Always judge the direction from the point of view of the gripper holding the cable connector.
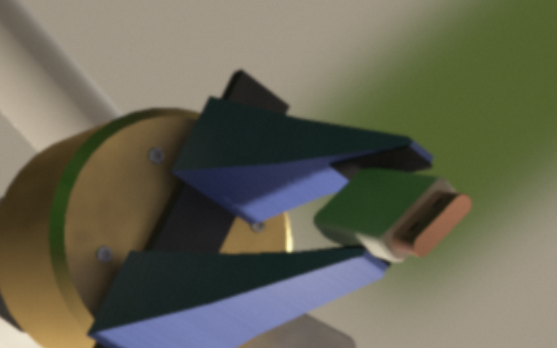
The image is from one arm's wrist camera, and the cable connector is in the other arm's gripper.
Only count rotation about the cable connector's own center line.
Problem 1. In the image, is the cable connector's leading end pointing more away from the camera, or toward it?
Toward
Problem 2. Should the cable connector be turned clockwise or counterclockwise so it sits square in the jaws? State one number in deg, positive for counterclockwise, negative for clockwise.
-15.3
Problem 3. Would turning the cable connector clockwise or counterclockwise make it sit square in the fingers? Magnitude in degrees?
Clockwise, 15.3 degrees
